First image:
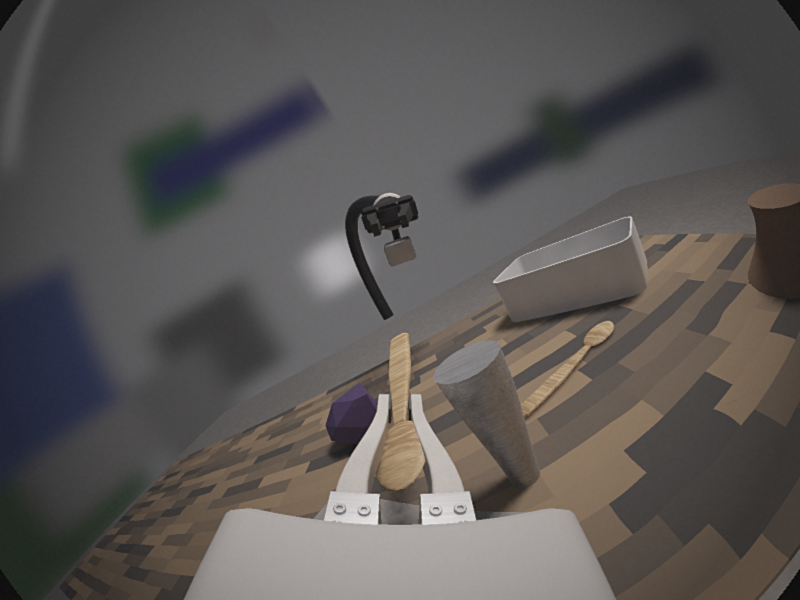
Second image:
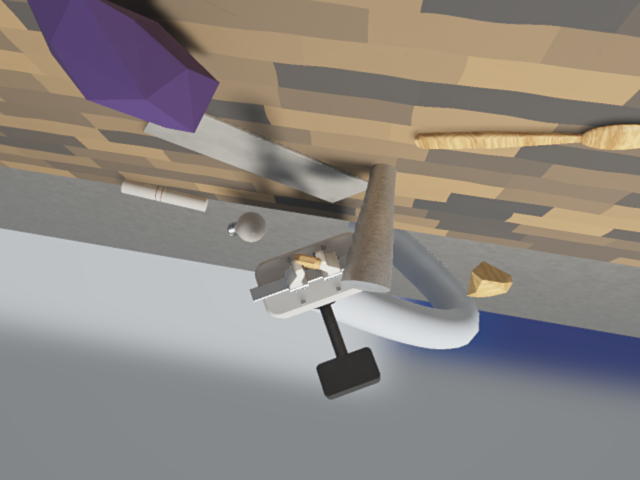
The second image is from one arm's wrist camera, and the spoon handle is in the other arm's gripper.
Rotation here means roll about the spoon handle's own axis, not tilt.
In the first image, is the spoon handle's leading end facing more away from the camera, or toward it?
away

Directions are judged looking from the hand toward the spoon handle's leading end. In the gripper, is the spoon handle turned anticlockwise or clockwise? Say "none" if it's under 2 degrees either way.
anticlockwise

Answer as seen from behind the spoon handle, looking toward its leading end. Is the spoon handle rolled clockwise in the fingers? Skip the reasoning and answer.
no

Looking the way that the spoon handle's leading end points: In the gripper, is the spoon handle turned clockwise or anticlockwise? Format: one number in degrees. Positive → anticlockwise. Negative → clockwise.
+32
